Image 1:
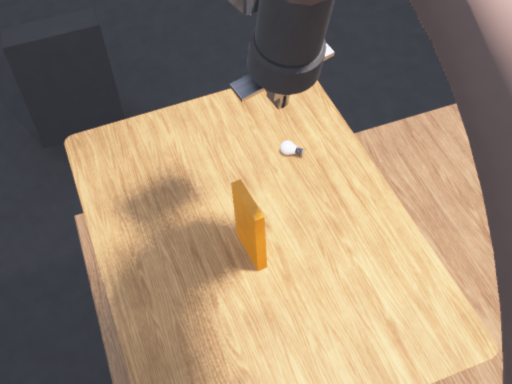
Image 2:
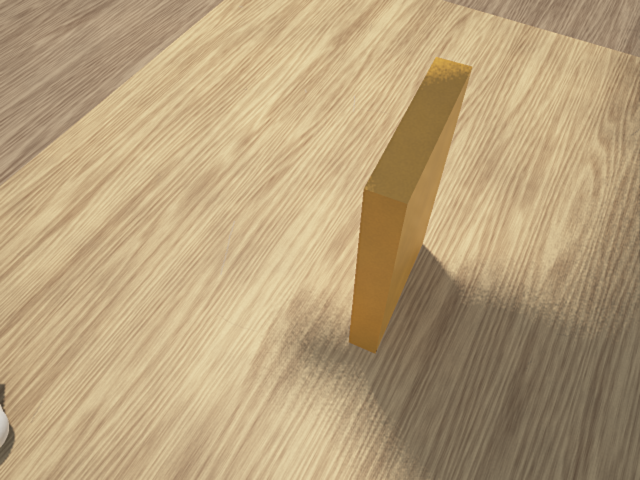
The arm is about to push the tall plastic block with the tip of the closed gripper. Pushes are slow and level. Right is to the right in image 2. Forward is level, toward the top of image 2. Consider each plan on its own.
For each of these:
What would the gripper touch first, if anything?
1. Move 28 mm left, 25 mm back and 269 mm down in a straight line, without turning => The tall plastic block
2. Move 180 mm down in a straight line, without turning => Nothing
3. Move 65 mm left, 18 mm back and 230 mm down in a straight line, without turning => Nothing
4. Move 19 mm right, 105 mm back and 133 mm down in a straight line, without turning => Nothing
